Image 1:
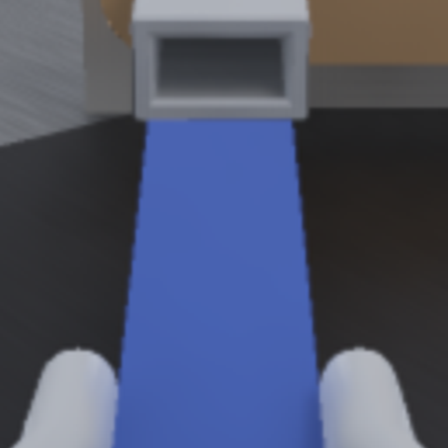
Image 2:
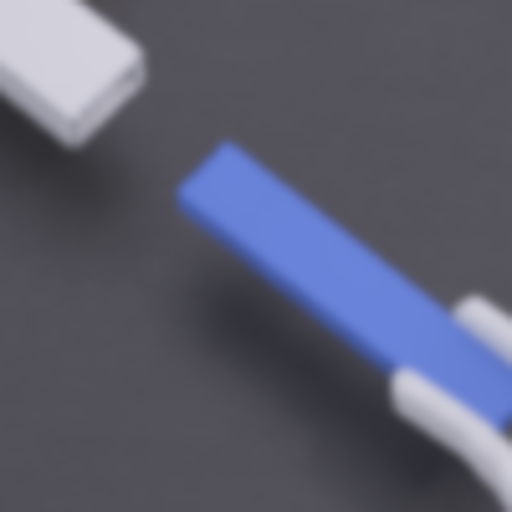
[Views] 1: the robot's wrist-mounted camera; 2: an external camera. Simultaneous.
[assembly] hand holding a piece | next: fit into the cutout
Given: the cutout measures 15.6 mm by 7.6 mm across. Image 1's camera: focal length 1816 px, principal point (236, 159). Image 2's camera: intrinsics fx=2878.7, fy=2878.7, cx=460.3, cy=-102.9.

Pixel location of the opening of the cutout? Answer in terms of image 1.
(220, 70)
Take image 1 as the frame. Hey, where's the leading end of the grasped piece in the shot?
(220, 148)
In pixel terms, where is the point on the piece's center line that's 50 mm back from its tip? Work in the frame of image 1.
(219, 372)
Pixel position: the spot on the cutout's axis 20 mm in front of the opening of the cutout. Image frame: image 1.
(220, 129)
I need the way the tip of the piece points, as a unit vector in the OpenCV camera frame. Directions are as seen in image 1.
[-0.01, -0.37, 0.93]
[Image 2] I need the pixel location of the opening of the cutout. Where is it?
(108, 100)
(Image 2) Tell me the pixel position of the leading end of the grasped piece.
(202, 174)
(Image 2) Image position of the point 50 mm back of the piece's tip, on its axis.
(391, 322)
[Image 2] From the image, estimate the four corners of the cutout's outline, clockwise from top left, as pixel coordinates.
(82, 116), (134, 66), (134, 84), (83, 134)
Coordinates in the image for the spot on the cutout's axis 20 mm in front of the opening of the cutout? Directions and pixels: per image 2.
(181, 157)
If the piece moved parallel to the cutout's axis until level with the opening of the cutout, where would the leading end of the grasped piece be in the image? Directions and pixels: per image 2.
(108, 100)
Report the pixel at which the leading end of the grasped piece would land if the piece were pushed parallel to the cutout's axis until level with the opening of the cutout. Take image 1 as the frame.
(220, 70)
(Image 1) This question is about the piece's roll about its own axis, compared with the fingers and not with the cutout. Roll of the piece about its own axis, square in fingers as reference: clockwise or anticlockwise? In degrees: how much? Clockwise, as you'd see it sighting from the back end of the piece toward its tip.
0 deg
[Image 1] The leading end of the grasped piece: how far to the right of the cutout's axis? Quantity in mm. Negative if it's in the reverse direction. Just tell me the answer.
0.0
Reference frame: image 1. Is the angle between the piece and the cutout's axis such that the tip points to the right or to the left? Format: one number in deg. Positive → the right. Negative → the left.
0
